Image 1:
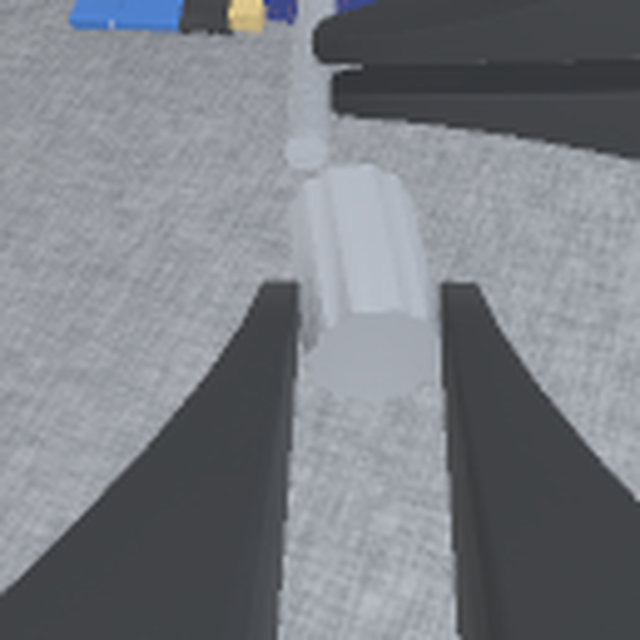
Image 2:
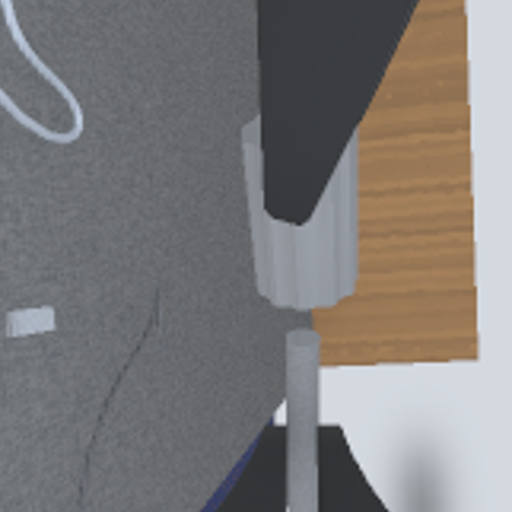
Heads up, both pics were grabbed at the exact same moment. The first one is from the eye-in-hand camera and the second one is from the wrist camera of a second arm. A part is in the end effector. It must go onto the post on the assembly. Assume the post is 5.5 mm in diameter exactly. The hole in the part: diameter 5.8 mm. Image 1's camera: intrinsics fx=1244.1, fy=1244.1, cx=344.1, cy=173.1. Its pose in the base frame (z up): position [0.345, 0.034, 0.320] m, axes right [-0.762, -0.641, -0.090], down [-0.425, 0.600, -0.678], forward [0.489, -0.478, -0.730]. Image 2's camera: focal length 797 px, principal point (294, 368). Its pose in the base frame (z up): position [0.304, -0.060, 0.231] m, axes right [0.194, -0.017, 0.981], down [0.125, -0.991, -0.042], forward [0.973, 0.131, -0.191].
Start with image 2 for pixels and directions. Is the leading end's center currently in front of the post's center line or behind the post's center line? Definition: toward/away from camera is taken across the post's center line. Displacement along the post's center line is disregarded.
in front
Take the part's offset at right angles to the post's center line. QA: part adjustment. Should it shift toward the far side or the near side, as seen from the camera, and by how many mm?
Far side, 6.0 mm
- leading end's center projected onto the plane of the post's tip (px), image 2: (306, 357)
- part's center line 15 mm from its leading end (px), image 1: (366, 304)
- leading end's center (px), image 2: (306, 280)
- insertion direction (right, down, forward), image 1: [0.02, -0.63, 0.77]
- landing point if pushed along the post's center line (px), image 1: (351, 142)
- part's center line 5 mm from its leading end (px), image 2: (305, 250)
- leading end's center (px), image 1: (350, 210)
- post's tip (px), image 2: (303, 337)
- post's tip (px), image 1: (305, 152)
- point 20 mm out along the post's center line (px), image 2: (303, 217)
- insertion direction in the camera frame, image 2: [0.00, 0.84, 0.54]
